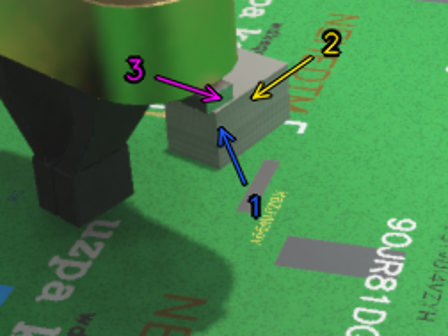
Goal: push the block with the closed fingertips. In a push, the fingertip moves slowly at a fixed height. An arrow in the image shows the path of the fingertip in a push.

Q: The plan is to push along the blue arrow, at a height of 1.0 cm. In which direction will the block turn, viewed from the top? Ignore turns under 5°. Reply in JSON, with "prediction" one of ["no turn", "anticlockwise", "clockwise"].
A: {"prediction": "clockwise"}
